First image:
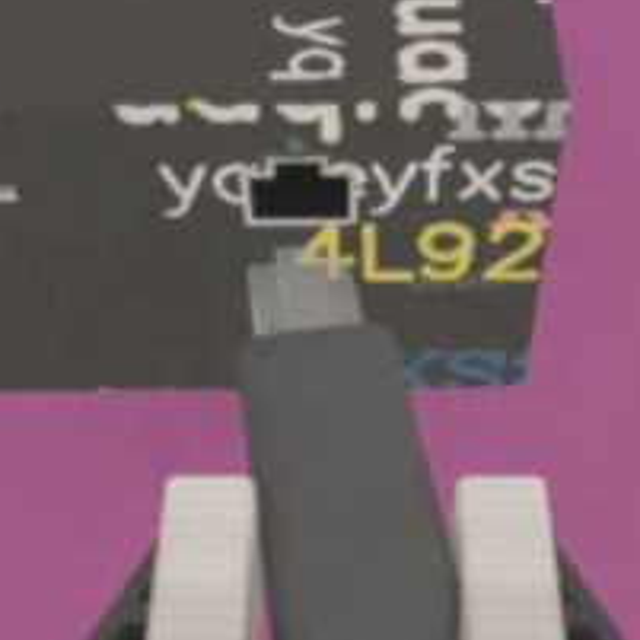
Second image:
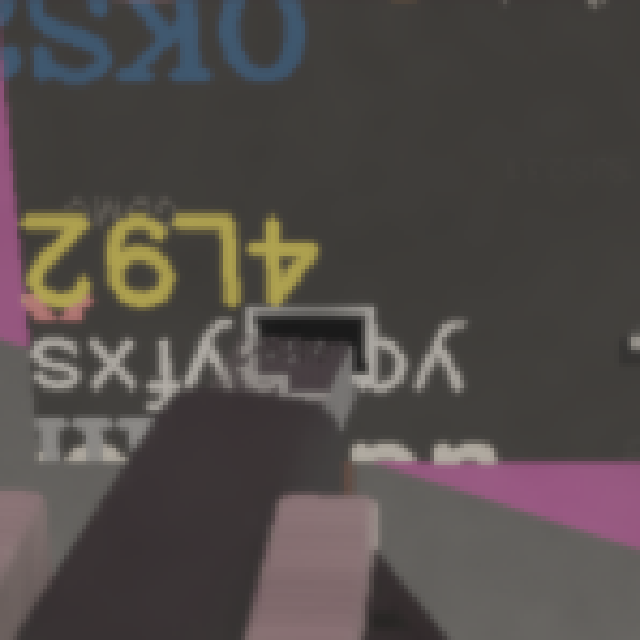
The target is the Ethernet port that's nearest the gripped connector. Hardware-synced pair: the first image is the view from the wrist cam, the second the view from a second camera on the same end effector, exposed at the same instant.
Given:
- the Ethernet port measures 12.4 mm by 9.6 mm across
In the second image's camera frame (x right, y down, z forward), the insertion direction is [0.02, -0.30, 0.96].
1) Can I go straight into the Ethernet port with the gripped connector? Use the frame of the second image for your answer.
Not yet. Swing the gripped connector's tail end 7° right and 8° to the near side, pivoting on its tip. Shift the gripped connector 0.8 mm right and 2.7 mm to the far side. Then push it straight in.
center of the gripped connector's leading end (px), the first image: (298, 281)
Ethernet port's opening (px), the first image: (299, 197)
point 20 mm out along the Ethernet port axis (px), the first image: (294, 321)
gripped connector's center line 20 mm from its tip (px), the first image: (322, 403)
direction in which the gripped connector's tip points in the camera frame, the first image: [-0.16, -0.68, 0.72]
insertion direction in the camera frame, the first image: [0.00, -0.76, 0.64]
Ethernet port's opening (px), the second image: (311, 344)
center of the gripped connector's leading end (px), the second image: (298, 366)
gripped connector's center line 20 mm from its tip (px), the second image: (238, 481)
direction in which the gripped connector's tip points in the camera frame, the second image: [0.18, -0.39, 0.90]
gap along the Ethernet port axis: 11.3 mm
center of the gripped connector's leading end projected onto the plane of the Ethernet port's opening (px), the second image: (310, 321)
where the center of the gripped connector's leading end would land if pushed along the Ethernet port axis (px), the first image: (301, 214)

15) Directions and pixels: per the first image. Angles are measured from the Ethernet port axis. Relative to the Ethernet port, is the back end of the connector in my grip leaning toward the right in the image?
Yes
